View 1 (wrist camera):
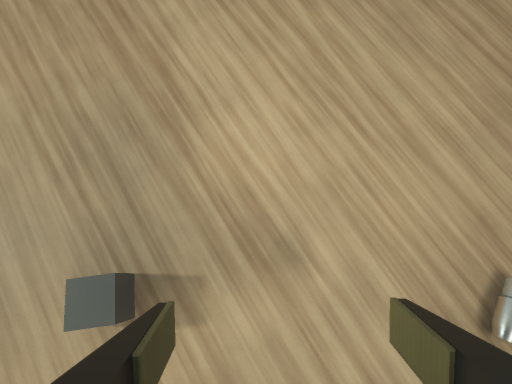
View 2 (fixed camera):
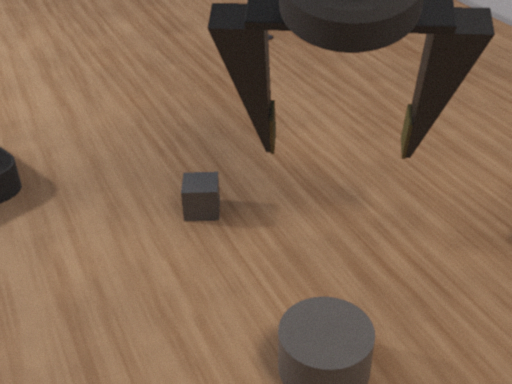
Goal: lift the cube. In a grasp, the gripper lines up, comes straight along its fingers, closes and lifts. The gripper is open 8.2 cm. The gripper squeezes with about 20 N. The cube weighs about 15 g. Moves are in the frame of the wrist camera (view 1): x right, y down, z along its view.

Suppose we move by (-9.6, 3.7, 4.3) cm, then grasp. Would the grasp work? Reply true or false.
false

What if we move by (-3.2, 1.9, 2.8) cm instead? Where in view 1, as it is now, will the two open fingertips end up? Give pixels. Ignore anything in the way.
(125, 336) and (296, 333)

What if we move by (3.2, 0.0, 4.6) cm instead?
(258, 284) and (409, 282)

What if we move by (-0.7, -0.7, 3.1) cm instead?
(177, 280) and (344, 277)

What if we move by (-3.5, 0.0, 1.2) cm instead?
(100, 309) and (292, 306)

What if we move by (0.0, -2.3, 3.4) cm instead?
(194, 245) and (357, 242)

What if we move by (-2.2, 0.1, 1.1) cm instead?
(129, 314) and (324, 311)
